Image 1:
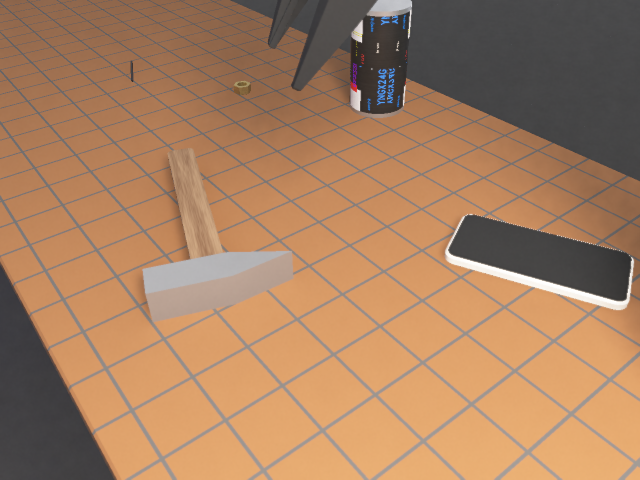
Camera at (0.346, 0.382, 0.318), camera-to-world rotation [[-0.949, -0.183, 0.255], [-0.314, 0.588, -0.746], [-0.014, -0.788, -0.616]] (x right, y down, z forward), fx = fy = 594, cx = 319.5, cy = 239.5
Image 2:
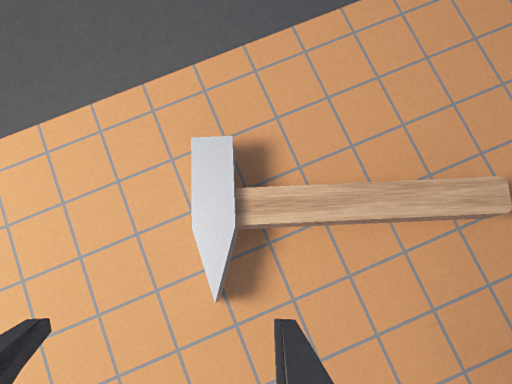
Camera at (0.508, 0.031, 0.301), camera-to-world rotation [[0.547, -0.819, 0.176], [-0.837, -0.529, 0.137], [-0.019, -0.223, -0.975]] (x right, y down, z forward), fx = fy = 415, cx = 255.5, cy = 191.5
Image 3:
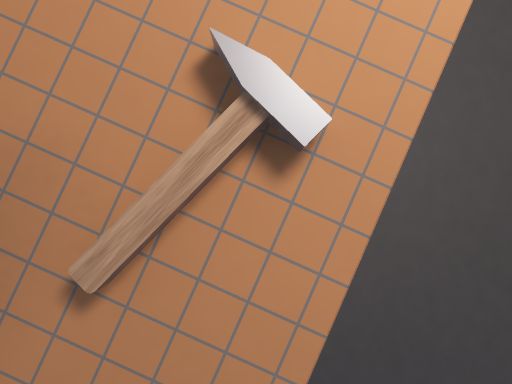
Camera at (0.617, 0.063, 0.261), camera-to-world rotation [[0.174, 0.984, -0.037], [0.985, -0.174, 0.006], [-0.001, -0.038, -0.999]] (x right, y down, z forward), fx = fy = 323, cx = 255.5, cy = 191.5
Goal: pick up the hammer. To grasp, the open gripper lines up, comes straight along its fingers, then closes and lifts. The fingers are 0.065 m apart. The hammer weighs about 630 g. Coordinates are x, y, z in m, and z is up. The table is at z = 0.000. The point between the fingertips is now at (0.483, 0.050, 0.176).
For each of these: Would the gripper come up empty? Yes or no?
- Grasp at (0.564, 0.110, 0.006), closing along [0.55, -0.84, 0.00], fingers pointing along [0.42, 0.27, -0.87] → No
